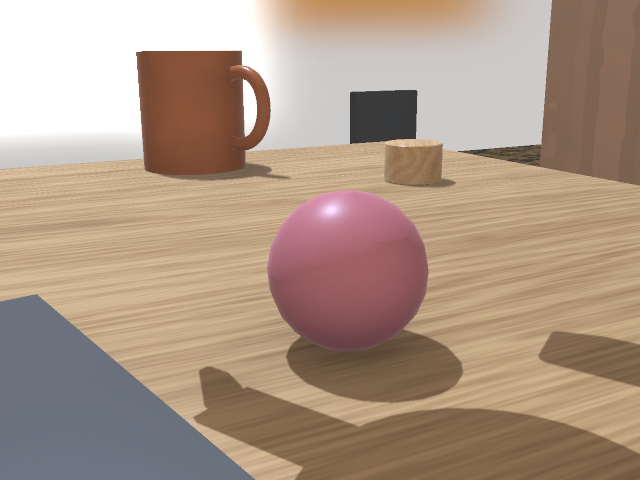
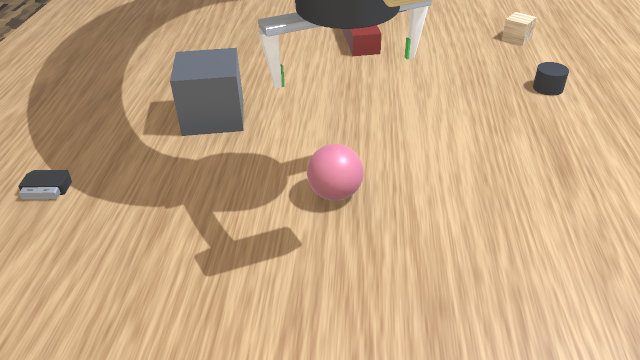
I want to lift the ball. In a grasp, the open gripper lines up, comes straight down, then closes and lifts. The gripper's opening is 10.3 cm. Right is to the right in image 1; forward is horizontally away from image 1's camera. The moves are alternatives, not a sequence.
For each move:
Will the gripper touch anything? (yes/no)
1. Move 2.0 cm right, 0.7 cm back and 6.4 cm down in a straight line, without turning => no
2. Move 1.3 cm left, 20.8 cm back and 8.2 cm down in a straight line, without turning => yes
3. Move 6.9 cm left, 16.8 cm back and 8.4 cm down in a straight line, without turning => yes
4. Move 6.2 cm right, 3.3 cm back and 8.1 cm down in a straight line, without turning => yes
